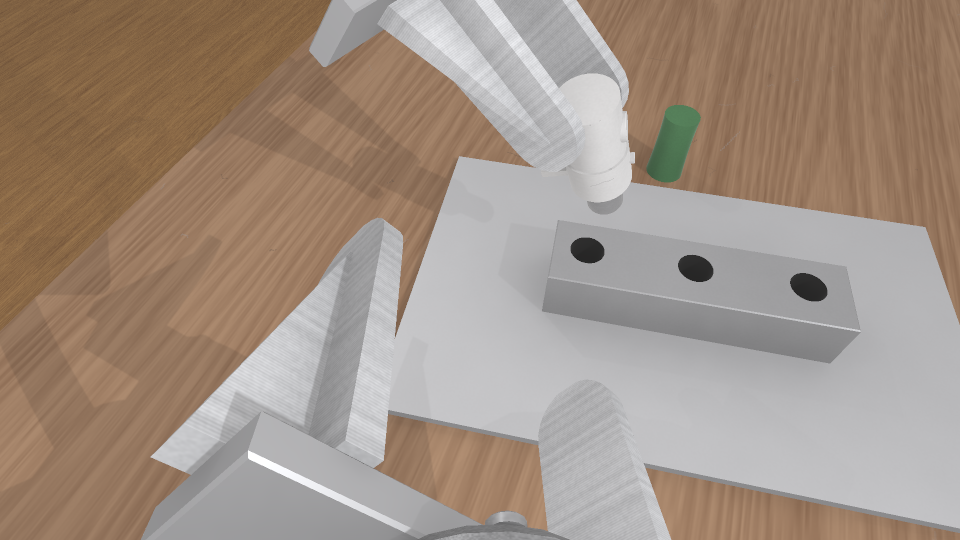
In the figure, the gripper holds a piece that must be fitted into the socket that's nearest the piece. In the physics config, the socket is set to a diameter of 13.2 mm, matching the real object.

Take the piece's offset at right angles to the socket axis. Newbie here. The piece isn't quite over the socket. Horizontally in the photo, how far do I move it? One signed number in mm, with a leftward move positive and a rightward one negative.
+1.8 mm
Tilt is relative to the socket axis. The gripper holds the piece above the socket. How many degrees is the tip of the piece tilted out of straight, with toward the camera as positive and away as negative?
-14.9°
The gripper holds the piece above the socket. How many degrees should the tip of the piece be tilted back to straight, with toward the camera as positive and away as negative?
+14.9°
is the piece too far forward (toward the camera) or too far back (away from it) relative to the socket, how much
too far forward, 1.8 mm
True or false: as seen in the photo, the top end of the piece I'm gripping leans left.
True
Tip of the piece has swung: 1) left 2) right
2
